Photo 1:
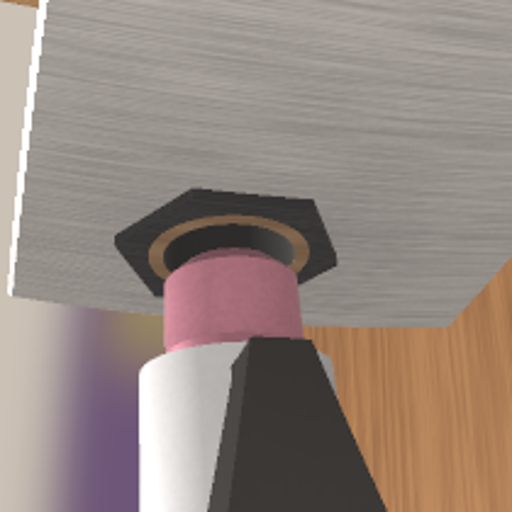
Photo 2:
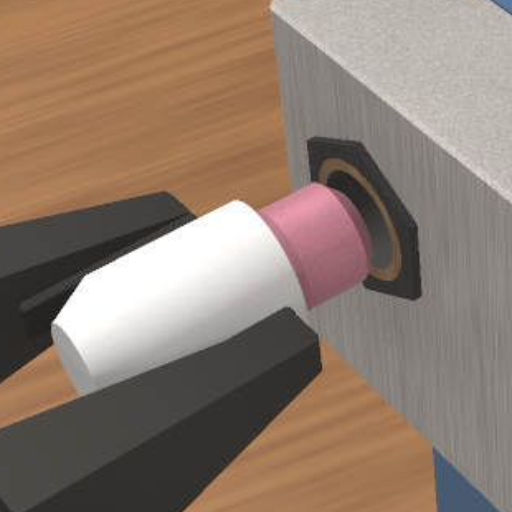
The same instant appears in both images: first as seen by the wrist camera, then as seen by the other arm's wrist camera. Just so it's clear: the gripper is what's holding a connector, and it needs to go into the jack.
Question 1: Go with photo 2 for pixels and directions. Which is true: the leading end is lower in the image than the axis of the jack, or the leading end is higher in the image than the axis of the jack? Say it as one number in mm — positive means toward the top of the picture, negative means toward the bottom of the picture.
-0.1
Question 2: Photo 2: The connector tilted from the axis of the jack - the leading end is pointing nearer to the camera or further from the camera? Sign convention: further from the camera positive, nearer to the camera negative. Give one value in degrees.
-3
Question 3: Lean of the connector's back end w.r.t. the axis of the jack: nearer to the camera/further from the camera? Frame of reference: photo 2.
further
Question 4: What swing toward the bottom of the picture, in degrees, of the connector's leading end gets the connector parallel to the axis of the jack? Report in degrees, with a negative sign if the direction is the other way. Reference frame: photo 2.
-1
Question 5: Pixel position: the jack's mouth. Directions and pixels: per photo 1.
(229, 257)
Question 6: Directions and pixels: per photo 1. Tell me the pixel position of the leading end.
(230, 268)
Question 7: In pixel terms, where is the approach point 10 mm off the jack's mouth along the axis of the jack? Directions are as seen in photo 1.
(232, 329)
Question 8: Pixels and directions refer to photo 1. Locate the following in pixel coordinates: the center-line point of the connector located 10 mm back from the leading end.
(234, 343)
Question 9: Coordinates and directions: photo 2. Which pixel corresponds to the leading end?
(350, 225)
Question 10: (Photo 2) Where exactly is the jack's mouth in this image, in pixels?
(359, 219)
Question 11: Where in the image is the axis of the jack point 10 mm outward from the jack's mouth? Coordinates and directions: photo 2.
(302, 251)
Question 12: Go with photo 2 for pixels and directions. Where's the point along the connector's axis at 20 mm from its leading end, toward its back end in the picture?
(229, 288)
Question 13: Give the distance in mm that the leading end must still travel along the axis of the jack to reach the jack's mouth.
1.6 mm
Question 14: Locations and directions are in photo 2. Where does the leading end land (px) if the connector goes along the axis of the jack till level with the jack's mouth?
(359, 220)
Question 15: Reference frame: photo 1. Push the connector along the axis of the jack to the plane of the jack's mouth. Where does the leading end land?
(229, 257)
